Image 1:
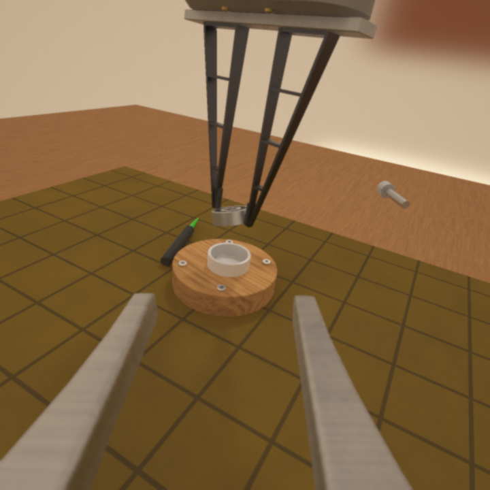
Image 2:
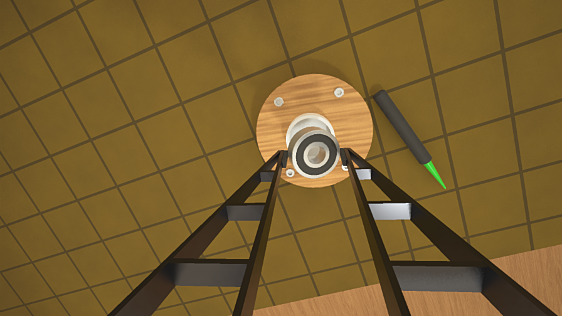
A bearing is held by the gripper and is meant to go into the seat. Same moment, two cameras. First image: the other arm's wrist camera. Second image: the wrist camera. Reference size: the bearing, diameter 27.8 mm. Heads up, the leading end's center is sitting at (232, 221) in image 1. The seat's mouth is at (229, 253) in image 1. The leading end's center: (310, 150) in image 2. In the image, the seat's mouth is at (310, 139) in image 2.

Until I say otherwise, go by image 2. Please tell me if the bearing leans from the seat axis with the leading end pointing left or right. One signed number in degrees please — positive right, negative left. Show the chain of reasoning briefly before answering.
Leading end at (310, 150)
10 mm back along its center line: (316, 155)
If it were straight, that would be at (310, 155)
The difference has a component of 6.1 px right
At about 1.86 px/mm, that's 6.1 / 1.86 = 3.3 mm
Its back end leans asin(3.3 / 10) = 19° that way, so its leading end points left
Final answer: -19

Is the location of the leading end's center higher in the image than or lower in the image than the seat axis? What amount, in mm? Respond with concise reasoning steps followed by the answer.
Leading end at (310, 150), seat at (310, 139)
Gap along the axis ≈ 26.5 mm
Pushed straight in, it lands at (310, 139)
Its miss has a component of 0.2 px up in the image
Scale that way ≈ 1.46 px/mm
Offset = 0.2 / 1.46 = 0.1 mm
Final answer: 0.1 mm higher
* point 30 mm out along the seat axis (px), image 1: (233, 217)
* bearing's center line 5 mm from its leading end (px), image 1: (231, 215)
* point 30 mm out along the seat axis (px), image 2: (310, 152)
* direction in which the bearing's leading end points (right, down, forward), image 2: [-0.23, -0.31, 0.92]
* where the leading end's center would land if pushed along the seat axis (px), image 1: (229, 253)
